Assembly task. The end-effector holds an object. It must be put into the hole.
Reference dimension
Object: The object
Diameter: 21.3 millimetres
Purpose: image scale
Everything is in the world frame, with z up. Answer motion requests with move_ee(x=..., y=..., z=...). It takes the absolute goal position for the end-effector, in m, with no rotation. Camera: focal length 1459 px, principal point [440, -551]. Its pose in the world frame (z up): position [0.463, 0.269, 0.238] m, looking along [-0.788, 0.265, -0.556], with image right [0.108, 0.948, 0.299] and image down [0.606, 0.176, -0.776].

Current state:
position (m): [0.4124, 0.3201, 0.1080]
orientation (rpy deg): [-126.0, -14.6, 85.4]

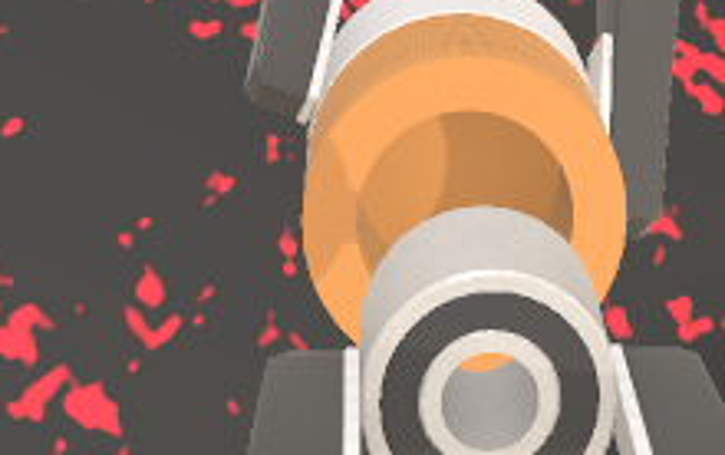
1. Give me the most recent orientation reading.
[-126.0, -14.6, 85.4]
